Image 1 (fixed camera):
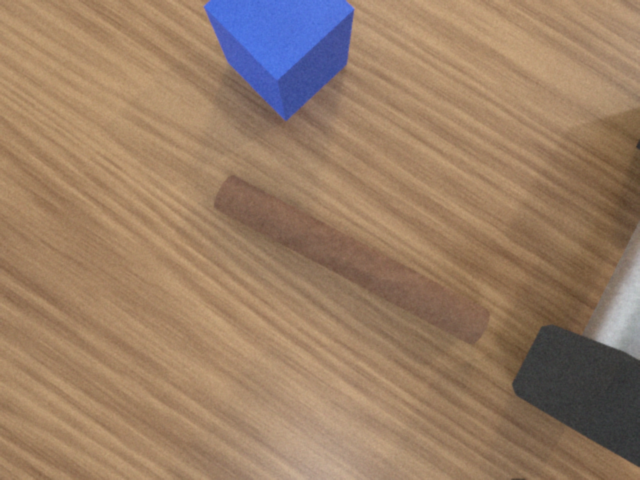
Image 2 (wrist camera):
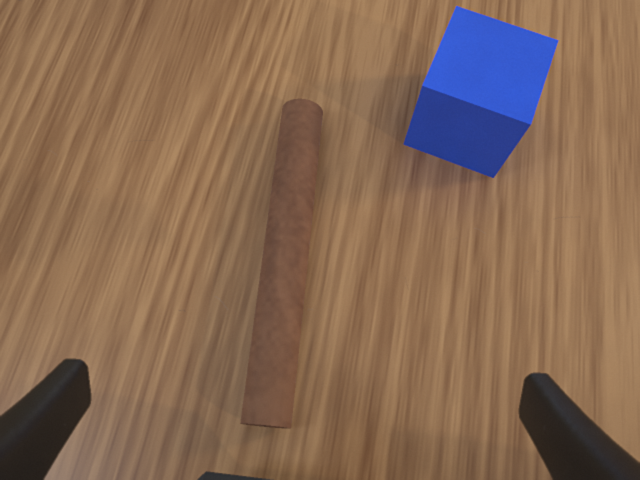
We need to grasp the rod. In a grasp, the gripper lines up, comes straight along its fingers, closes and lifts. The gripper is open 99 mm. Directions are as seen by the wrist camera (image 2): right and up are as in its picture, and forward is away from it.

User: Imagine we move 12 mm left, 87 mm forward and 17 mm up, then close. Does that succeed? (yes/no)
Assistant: yes

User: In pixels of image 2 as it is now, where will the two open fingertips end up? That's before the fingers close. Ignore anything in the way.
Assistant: (153, 280) and (407, 288)

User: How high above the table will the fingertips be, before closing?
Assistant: 8 mm

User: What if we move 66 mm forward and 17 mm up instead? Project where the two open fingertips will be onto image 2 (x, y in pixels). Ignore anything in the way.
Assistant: (169, 284) and (452, 293)

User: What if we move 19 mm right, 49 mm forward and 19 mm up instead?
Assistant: (214, 283) and (523, 293)

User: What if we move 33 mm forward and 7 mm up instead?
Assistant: (137, 329) and (479, 339)
